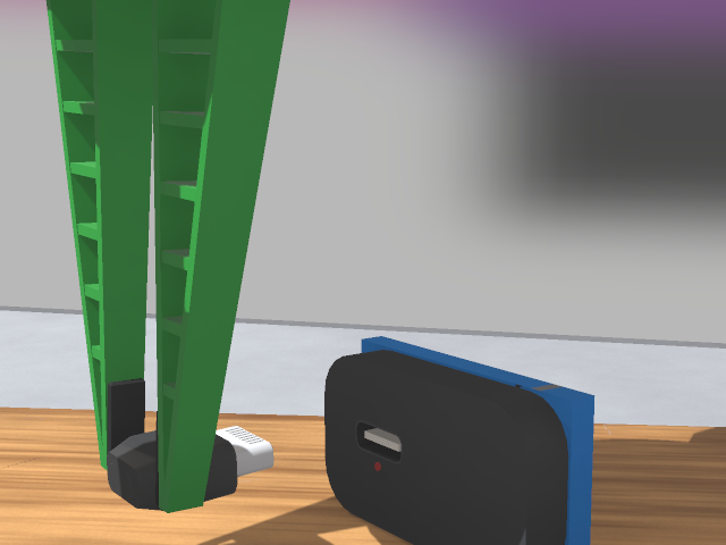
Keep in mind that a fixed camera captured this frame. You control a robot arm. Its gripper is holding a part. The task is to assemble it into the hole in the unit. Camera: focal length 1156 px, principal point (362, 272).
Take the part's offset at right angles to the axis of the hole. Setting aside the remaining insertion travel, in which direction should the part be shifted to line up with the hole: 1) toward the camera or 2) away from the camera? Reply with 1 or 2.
1

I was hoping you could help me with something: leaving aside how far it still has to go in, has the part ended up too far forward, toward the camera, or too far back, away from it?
back

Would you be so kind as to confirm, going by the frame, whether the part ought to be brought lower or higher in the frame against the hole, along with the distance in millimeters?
Lower, 4.8 mm

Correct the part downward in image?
Yes

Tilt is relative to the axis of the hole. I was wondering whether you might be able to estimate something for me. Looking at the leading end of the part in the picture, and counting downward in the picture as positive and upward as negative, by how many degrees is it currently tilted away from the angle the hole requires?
-2°

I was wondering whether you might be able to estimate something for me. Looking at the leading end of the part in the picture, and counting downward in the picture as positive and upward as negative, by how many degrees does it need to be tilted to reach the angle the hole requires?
+2°

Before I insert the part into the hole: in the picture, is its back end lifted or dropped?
Dropped
